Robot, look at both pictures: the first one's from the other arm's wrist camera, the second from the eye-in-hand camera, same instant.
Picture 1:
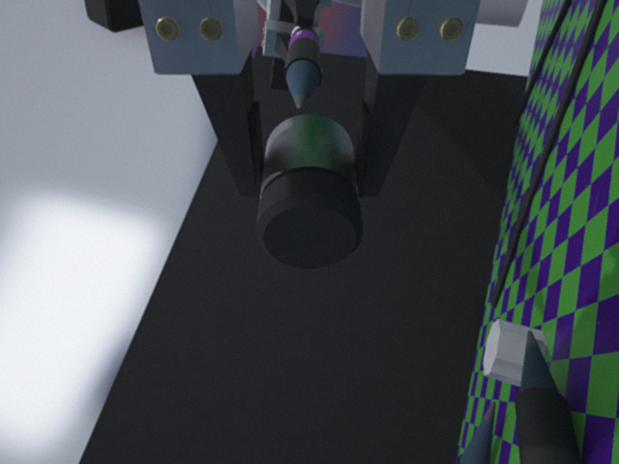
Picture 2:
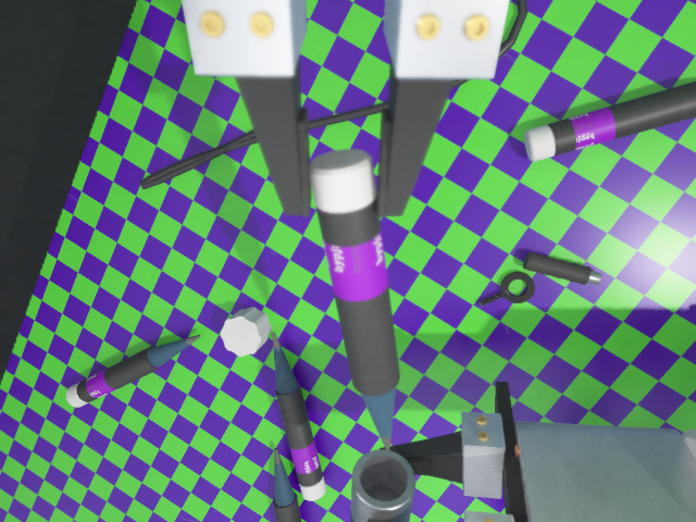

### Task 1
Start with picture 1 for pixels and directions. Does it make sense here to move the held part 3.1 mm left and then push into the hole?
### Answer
Not yet. That move goes the wrong way. Tilt the held part's rear end 10° to the near side, pivoting on its leading end. Move the held part 3.1 mm right. Then slide it straight in.
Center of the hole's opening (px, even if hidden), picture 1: (309, 152)
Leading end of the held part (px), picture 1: (300, 109)
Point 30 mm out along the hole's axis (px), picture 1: (309, 103)
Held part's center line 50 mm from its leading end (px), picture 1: (303, 69)
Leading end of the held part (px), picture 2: (387, 448)
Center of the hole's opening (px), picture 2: (383, 477)
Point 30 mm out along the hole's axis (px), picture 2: (388, 432)
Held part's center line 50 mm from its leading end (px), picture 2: (371, 351)
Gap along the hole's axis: 24.6 mm
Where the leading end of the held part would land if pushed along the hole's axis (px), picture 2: (384, 484)
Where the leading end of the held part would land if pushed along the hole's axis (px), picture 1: (299, 150)

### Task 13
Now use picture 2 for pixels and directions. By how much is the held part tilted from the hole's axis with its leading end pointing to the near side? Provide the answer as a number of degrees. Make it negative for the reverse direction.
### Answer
1

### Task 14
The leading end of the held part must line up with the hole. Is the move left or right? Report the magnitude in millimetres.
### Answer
Left, 0.5 mm

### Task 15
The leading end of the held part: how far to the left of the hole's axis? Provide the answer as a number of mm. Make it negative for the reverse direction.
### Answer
-0.5
